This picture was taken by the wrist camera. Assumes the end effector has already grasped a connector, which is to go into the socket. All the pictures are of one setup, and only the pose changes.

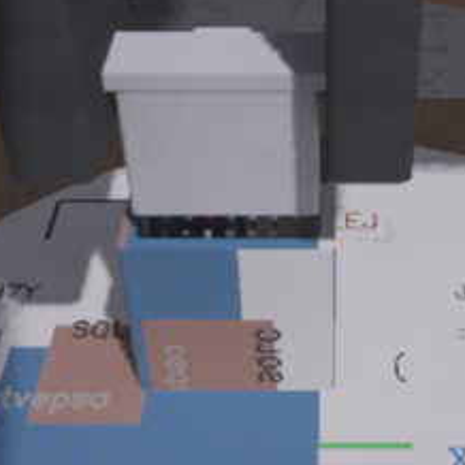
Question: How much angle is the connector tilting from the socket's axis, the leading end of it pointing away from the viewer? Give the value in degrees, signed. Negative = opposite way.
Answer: 0
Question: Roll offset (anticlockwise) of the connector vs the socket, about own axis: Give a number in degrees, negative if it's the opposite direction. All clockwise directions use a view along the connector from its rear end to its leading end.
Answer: 0
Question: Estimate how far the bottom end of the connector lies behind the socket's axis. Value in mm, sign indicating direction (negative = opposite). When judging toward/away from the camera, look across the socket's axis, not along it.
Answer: 0.0
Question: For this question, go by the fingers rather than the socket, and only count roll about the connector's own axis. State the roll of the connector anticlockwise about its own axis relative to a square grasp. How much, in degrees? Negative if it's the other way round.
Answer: 0
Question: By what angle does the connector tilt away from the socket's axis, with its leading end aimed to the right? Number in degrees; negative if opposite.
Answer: 0

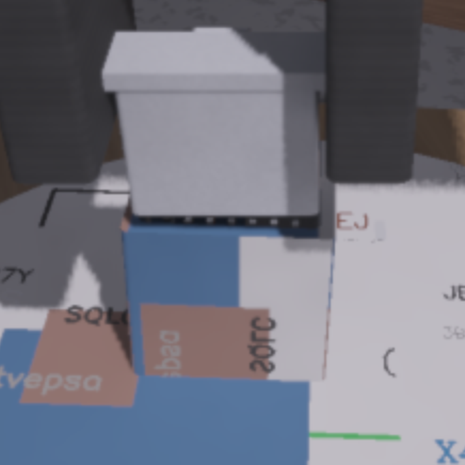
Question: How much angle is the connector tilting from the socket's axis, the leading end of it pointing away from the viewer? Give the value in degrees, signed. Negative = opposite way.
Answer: +1
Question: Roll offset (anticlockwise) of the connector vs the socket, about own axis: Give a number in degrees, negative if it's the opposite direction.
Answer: 0
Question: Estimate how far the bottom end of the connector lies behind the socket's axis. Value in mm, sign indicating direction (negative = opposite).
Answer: -2.6
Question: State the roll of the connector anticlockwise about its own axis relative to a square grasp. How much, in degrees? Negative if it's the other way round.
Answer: 0
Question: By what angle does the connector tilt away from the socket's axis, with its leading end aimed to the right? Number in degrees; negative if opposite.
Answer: +3

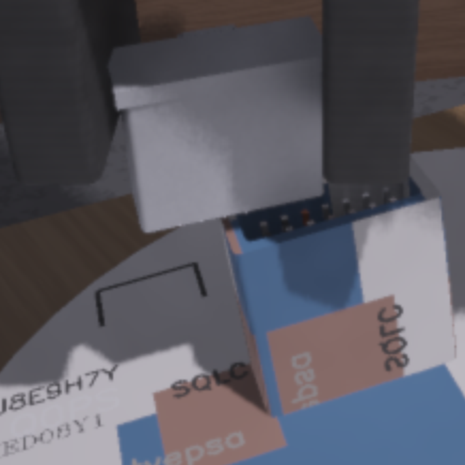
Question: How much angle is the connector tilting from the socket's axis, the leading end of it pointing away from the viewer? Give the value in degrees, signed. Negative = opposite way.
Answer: +9
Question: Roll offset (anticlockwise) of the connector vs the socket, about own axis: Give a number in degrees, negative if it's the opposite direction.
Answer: +1
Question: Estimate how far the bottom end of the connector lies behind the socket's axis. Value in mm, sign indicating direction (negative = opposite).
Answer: 0.0
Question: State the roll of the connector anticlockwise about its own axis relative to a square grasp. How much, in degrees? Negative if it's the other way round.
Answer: +18
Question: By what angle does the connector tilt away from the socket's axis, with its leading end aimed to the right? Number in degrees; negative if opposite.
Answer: -6

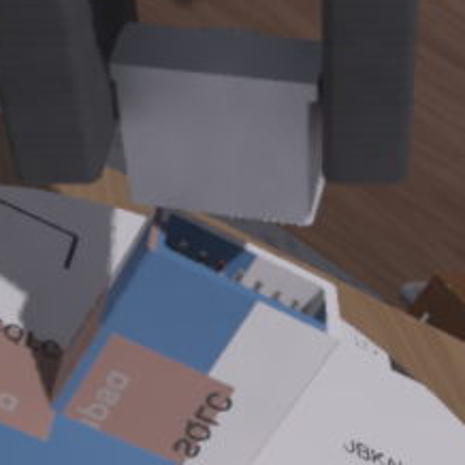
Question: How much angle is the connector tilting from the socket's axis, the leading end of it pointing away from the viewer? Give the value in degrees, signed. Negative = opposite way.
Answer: +23
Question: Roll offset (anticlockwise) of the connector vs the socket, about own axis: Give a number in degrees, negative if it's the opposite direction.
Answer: -10
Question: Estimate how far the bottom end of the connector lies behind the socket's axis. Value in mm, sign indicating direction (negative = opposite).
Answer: +1.0
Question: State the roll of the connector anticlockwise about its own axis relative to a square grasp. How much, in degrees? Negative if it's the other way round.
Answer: -10
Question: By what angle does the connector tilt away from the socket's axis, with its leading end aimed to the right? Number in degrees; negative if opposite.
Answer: +27

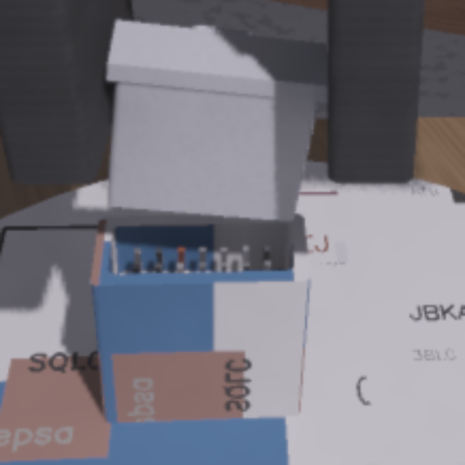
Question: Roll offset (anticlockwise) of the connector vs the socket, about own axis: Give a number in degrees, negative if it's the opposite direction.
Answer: -1
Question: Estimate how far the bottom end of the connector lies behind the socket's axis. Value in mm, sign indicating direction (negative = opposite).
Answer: +1.8
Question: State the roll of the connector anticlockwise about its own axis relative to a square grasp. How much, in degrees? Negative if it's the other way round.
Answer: +4
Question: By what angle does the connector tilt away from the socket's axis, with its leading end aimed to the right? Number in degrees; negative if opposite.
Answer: -6

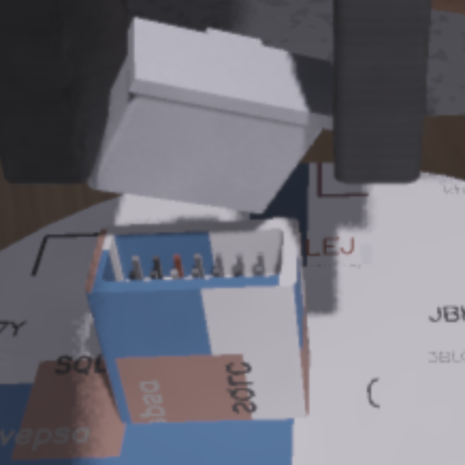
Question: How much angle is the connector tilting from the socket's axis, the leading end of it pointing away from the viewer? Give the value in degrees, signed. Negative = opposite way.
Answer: +18
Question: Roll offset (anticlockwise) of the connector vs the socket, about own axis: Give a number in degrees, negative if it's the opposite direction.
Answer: +11
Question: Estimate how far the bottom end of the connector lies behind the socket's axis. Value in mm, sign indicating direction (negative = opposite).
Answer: +2.3
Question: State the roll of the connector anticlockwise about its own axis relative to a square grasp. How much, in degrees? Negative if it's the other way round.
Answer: +9
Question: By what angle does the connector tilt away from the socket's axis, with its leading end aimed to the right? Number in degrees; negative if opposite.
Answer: -25
